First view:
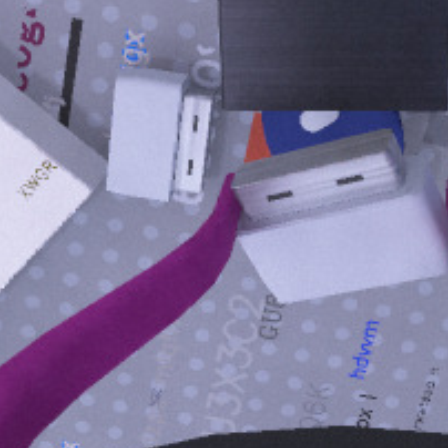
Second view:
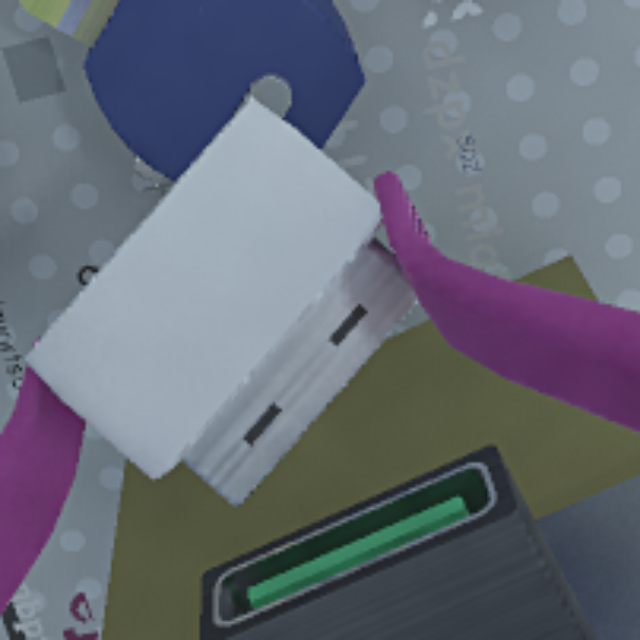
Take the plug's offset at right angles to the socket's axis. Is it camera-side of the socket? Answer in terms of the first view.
No.
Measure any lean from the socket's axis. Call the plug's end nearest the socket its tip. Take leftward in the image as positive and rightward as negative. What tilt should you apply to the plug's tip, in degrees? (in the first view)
-22.6°
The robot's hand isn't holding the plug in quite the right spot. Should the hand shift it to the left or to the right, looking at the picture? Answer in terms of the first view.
It should shift it to the right.
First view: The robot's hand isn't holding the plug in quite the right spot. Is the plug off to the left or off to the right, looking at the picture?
It's off to the left.
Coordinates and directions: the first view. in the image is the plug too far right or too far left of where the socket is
too far left
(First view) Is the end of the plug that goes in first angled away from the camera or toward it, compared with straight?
toward
